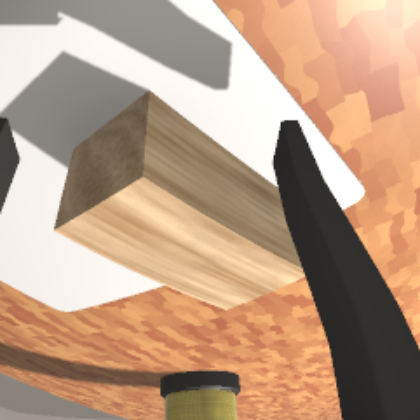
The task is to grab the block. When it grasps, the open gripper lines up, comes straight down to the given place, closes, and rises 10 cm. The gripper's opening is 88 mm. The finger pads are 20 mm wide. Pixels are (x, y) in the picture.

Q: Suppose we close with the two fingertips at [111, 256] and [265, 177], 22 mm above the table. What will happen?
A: It's held firmly, and lifts cleanly.
